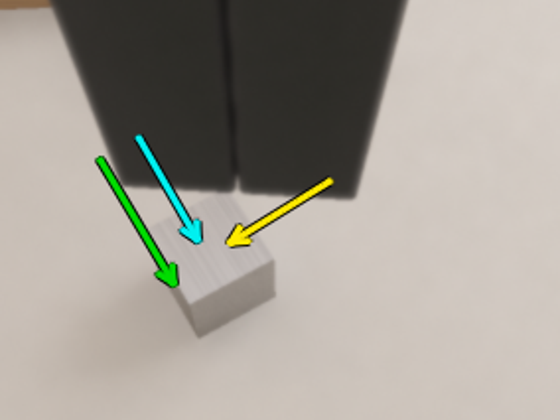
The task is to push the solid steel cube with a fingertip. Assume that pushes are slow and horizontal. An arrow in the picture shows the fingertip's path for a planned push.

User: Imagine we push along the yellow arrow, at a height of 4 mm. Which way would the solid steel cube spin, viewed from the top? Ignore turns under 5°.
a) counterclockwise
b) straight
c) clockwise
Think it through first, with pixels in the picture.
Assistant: The push goes from [329, 181] to [230, 242].
In the picture, it goes mostly left.
The center of mass is at [212, 264]. Projected to the push's height, it's at [215, 277].
The push's line passes above the center of mass.
Pushing left, above the center of mass, turns it counterclockwise.
Answer: a
